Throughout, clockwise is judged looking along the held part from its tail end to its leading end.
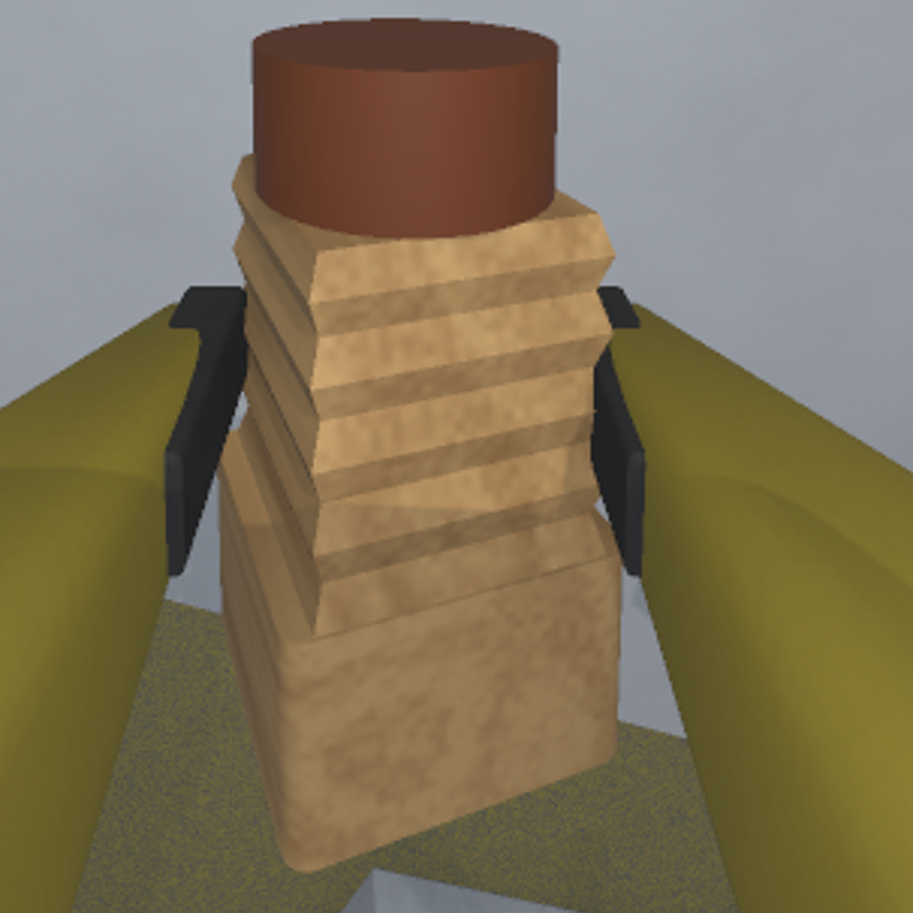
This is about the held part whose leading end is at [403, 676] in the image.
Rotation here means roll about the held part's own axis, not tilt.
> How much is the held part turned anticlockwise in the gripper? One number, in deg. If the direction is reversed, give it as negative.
21
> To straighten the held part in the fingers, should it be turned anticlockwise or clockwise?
Clockwise
